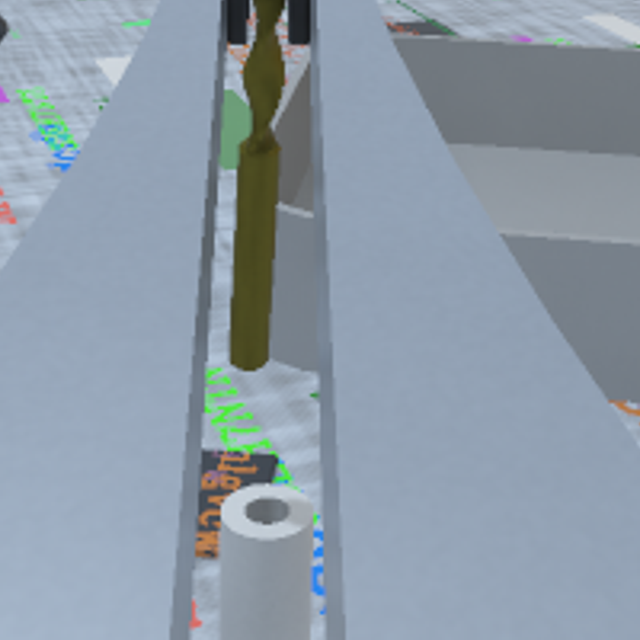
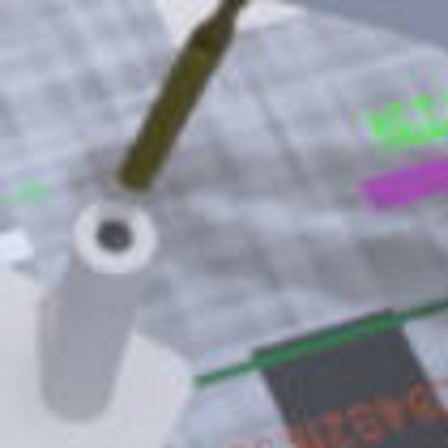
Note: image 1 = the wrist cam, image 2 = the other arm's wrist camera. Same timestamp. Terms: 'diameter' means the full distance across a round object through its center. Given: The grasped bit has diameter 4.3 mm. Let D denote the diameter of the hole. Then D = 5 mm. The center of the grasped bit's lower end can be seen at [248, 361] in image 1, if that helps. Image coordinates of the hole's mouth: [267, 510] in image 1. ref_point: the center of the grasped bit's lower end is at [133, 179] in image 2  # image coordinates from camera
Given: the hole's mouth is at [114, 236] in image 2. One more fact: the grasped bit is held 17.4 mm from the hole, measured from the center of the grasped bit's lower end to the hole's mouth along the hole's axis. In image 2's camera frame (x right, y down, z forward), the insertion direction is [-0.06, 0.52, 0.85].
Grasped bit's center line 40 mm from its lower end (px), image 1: [266, 18]
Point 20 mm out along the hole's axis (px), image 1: [270, 338]
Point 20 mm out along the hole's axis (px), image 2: [136, 149]
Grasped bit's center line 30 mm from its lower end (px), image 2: [220, 20]
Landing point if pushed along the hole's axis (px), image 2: [115, 253]
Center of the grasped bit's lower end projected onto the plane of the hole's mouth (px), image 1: [245, 510]
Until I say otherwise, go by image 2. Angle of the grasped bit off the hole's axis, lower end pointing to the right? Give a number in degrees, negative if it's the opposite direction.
-8.7
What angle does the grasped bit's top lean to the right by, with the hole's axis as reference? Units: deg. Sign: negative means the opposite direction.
8.7
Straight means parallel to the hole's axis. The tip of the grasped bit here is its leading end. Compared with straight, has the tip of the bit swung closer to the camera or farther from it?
closer
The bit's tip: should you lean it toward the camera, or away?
away
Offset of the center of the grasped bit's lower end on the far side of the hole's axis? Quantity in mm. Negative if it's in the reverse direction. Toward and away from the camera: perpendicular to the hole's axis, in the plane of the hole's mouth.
-2.3
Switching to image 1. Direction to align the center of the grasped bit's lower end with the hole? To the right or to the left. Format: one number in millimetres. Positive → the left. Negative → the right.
-2.3
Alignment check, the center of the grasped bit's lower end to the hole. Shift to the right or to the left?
Right
